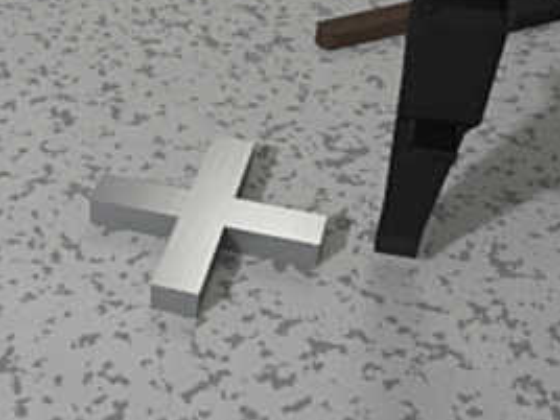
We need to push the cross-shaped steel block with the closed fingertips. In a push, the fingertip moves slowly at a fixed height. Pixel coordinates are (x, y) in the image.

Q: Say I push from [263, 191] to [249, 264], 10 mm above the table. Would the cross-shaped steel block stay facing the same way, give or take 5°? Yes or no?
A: No
